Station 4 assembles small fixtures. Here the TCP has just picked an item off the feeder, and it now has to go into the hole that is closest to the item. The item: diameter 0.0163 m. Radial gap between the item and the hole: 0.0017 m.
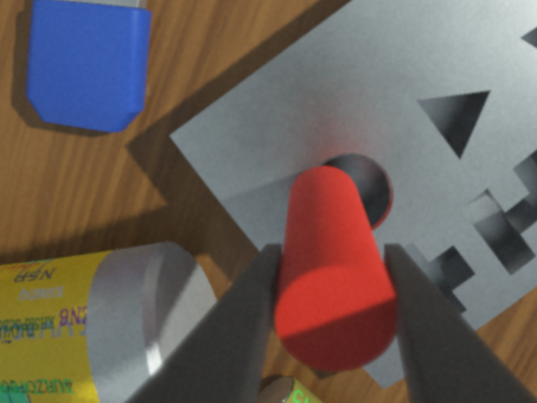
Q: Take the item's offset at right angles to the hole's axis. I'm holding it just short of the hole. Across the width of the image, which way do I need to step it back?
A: To the right.

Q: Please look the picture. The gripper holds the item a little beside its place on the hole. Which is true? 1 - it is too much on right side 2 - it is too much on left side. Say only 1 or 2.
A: 2

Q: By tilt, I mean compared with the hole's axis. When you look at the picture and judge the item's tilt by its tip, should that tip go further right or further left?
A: The tip should go further right.
